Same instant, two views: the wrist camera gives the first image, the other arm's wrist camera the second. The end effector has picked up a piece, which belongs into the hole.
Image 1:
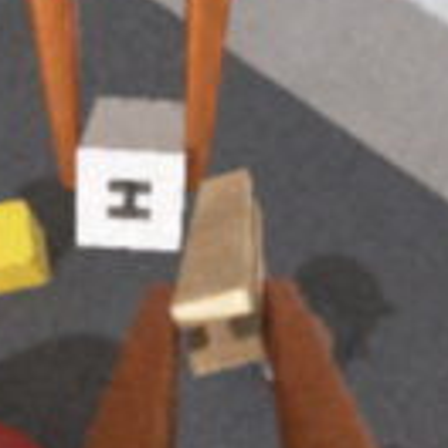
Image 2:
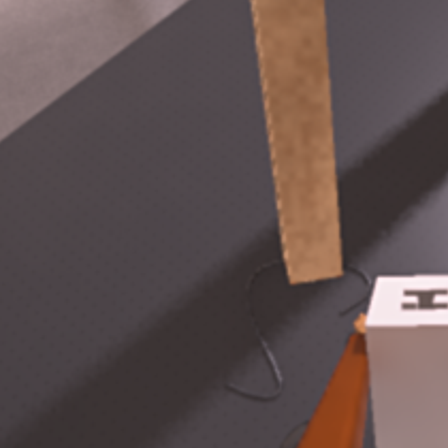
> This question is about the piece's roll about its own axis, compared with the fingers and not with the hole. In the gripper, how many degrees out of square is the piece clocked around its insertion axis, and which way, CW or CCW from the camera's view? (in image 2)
14° CCW
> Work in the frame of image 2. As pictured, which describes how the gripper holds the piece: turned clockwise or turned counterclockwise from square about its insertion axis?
It's held turned counterclockwise from square.
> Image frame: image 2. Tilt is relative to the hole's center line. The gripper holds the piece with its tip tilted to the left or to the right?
The tip is tilted to the left.
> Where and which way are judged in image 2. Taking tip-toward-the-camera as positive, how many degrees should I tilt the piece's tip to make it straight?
9 degrees
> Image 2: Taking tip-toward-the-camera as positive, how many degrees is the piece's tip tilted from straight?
-9 degrees
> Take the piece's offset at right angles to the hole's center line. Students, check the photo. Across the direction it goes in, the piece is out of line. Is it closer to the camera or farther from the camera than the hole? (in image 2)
Closer
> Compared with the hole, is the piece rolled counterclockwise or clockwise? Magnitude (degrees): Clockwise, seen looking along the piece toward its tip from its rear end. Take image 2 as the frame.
Counterclockwise, 21°
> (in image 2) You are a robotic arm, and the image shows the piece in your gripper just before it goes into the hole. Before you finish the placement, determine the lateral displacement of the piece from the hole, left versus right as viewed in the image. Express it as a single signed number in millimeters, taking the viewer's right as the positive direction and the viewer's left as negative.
-24.8 mm
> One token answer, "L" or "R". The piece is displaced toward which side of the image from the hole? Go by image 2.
L
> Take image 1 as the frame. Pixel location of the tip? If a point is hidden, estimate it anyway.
[230, 196]
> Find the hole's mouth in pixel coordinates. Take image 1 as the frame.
[129, 200]
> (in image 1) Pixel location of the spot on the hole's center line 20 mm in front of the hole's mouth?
[123, 234]
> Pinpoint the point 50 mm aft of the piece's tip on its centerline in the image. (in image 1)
[225, 261]
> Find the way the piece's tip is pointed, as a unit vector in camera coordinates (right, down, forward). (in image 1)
[0.03, -0.23, 0.97]
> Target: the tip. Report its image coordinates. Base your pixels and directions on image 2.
[312, 267]
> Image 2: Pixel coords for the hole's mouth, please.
[425, 298]
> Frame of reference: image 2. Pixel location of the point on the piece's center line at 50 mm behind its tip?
[288, 21]
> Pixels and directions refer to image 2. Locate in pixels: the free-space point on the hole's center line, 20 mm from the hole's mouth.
[421, 218]
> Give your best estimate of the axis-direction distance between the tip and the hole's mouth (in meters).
0.0118 m
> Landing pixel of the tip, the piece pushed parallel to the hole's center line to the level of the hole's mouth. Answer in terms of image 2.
[318, 315]
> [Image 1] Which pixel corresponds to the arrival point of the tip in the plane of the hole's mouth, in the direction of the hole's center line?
[229, 178]
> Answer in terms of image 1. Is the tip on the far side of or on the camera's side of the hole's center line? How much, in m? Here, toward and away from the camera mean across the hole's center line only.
Camera's side, 0.0073 m
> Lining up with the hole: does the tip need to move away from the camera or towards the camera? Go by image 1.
Away
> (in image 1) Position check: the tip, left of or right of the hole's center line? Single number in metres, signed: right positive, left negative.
+0.0240
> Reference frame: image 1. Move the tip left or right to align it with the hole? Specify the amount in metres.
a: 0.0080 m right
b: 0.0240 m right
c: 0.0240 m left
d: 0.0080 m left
c
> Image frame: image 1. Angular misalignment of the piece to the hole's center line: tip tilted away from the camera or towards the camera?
Away
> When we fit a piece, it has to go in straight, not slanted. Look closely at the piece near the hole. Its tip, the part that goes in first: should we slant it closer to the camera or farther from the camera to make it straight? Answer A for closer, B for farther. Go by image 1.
A
